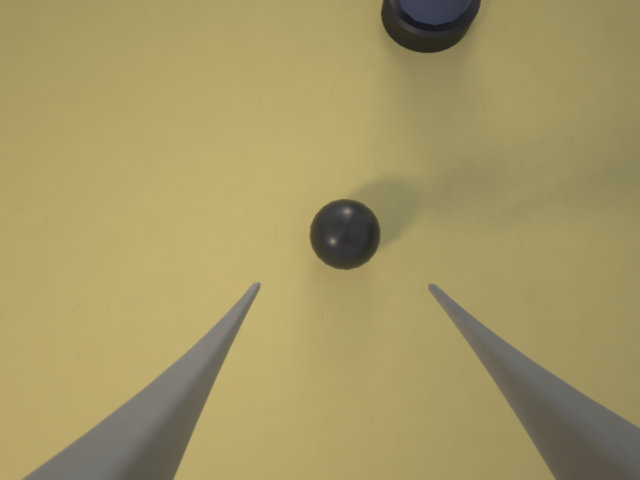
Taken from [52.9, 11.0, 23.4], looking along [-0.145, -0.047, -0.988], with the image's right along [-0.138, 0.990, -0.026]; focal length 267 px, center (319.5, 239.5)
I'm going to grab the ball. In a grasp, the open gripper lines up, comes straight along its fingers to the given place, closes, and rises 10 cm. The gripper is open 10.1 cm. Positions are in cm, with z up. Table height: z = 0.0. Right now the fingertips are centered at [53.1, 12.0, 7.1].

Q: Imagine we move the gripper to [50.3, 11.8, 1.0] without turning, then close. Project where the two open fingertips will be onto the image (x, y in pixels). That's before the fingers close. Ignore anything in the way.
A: [281, 251] and [400, 251]

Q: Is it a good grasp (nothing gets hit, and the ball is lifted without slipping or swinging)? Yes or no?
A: No

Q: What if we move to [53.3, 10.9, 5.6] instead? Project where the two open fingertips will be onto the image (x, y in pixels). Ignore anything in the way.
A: [249, 286] and [403, 287]

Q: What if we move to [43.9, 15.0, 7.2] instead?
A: [328, 150] and [486, 149]

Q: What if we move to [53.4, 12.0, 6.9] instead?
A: [260, 290] and [426, 292]

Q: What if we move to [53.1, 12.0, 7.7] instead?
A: [257, 285] and [432, 287]
